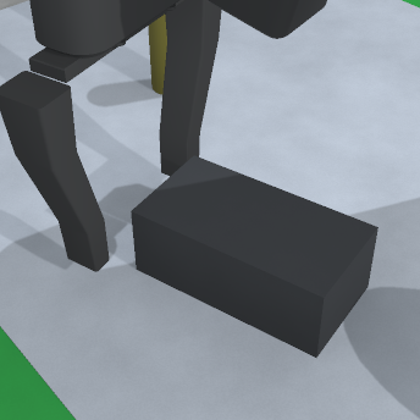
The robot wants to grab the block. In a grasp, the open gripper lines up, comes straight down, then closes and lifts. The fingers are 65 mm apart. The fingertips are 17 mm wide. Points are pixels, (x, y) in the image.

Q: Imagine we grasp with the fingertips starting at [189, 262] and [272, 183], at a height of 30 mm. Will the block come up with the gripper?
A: Yes.
